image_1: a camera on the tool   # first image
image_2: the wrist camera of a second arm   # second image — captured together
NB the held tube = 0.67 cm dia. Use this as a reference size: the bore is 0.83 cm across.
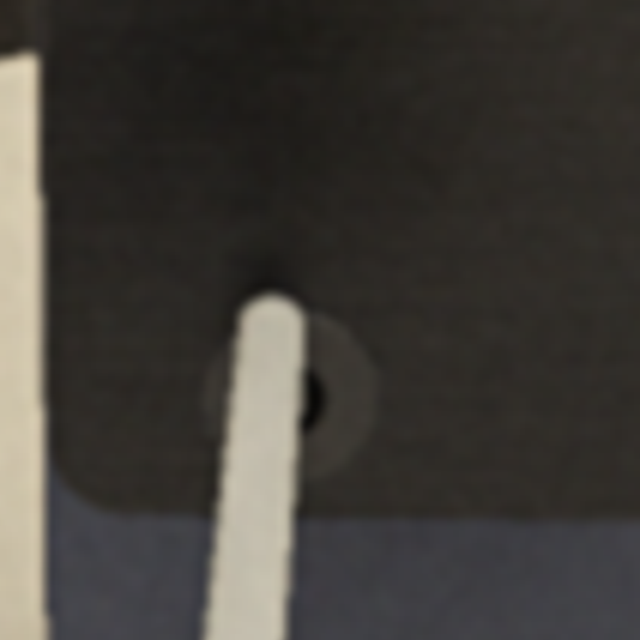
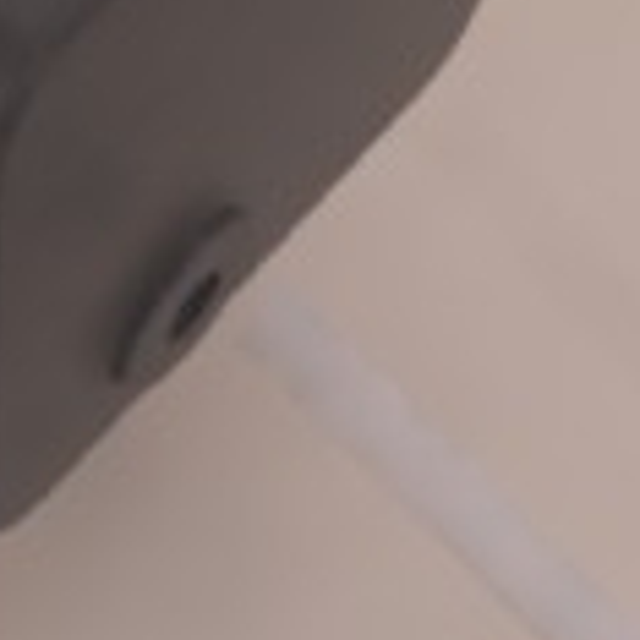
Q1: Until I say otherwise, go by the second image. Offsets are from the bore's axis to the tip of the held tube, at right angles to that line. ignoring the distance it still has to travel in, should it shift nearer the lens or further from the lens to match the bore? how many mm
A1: further from the lens, 10.7 mm

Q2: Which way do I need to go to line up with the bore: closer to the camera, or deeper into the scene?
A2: Deeper into the scene.

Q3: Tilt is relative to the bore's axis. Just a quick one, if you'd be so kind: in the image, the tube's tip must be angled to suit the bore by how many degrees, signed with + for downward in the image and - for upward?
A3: +10°

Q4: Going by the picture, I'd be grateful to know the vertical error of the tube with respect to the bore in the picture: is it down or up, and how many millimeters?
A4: Up, 2.9 mm

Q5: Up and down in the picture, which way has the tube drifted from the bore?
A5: Up

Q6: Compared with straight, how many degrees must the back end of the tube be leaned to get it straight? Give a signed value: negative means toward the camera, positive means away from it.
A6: -10°
